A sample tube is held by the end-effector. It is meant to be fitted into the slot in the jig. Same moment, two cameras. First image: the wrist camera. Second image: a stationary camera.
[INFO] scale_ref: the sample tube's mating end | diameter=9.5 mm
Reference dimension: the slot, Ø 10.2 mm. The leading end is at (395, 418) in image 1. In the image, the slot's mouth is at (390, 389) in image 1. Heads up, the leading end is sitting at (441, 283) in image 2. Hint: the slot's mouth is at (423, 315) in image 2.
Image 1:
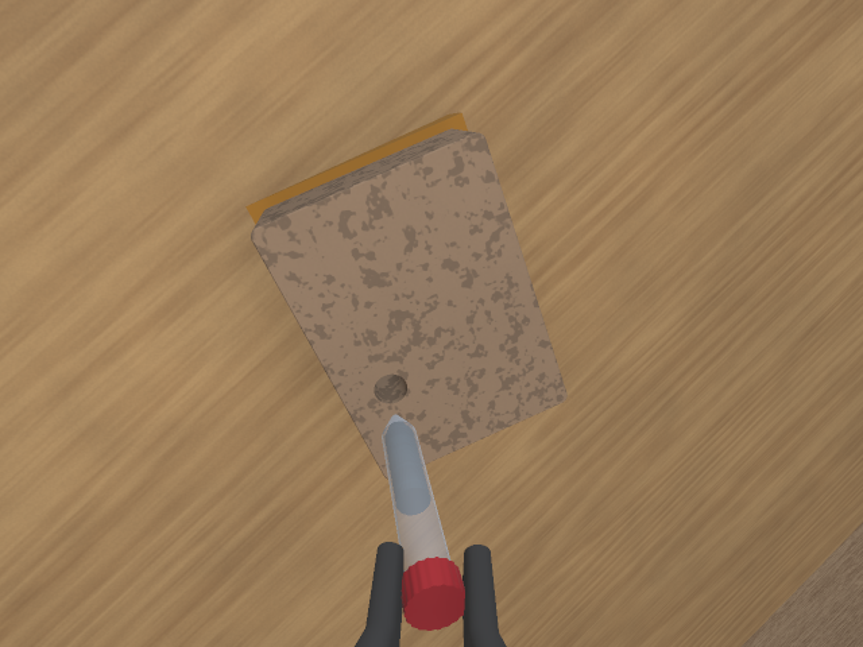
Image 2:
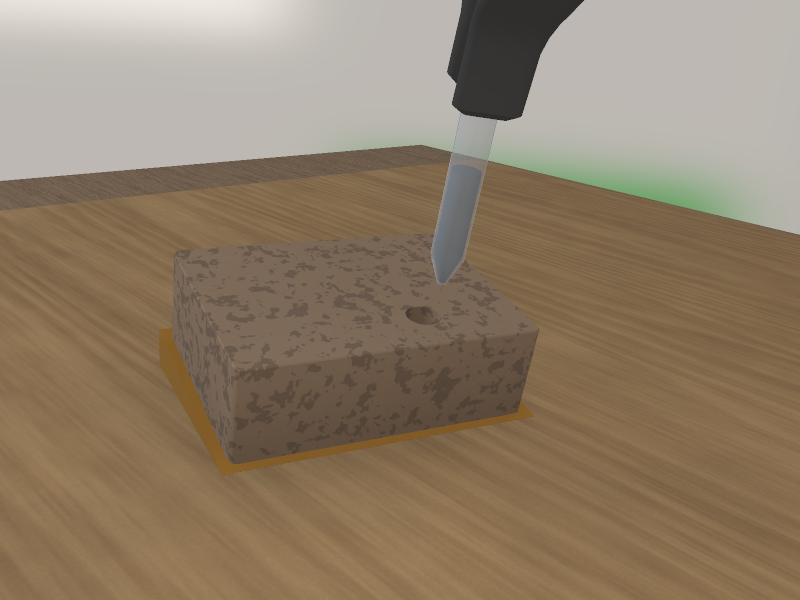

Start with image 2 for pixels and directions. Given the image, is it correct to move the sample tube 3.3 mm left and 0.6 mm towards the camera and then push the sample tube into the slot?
Yes. It's already straight, so go ahead.
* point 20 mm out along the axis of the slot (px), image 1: (399, 425)
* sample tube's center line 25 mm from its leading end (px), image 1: (407, 476)
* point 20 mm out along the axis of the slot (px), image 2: (434, 252)
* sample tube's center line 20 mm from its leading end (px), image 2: (455, 218)
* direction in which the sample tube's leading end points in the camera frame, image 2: [-0.17, 0.86, 0.48]
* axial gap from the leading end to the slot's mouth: 10.8 mm
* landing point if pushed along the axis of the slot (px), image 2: (435, 316)
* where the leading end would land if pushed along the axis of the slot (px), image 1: (390, 398)
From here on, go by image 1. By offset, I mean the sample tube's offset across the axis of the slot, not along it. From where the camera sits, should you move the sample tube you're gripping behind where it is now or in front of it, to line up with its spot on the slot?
In front
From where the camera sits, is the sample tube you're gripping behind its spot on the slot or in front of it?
Behind
